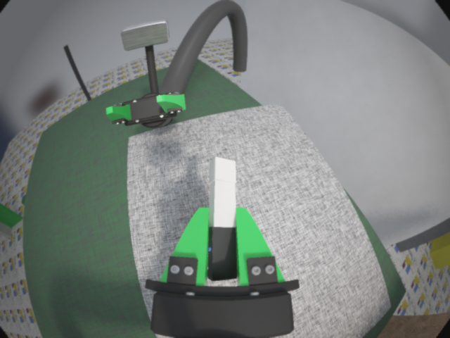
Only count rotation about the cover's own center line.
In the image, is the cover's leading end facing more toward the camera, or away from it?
away

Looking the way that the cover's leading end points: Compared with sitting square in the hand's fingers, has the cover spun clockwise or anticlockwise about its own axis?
clockwise

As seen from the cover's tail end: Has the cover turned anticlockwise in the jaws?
no
